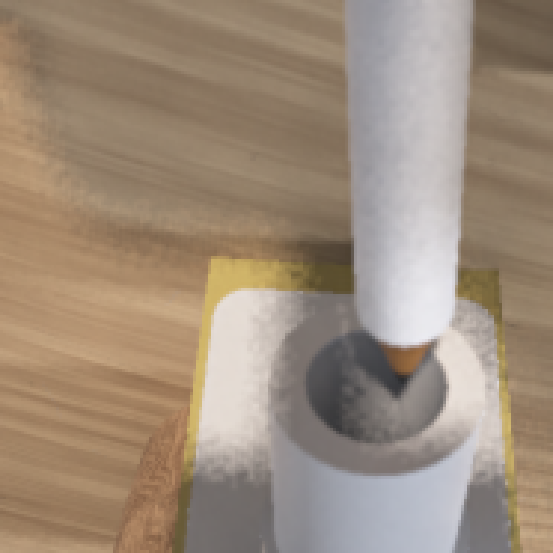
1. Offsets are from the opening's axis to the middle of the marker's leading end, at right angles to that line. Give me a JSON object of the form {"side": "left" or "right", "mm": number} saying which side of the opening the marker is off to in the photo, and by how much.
{"side": "right", "mm": 3.3}
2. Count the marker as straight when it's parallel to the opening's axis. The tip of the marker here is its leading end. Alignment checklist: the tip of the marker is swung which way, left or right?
right
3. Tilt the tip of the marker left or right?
Left
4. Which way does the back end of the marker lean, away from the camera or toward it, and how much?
Toward the camera, 3.8 degrees.
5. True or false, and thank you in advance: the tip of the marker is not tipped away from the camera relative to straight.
False
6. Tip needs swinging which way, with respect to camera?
Toward the camera.
